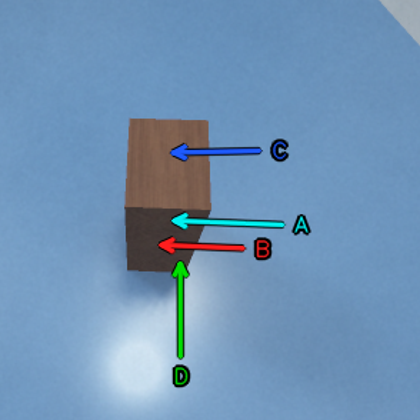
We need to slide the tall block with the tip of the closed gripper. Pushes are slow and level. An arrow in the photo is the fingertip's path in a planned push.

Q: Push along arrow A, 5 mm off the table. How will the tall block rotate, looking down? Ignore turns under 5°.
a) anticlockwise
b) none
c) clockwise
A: a
